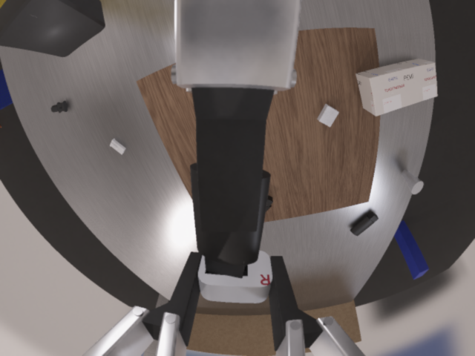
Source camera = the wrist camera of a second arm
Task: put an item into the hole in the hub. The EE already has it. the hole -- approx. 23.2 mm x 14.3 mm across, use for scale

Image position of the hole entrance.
x=227, y=265

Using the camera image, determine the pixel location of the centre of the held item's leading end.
x=226, y=267

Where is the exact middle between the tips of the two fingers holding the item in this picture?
x=228, y=209

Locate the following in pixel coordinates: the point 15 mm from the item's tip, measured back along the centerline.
x=226, y=249

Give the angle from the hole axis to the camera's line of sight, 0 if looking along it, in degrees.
41

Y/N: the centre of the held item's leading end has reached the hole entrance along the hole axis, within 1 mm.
yes

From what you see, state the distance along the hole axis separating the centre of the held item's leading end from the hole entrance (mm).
0.6

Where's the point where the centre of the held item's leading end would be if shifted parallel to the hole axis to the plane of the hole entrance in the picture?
x=226, y=268

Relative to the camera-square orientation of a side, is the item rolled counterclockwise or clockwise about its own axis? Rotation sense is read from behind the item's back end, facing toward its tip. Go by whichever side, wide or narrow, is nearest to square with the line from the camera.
clockwise

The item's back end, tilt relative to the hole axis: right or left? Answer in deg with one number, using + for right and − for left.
0

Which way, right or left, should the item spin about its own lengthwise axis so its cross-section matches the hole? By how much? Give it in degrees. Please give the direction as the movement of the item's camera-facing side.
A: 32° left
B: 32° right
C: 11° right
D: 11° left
C

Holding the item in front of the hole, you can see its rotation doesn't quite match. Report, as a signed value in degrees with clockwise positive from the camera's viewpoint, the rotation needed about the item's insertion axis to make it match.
-11 degrees

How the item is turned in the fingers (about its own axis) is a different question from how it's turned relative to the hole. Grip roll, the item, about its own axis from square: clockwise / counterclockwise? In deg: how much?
16° clockwise

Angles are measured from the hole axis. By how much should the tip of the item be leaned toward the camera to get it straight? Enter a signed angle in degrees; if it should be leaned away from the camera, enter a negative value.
3°

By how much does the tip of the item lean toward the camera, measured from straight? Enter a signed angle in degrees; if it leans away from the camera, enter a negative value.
-3°
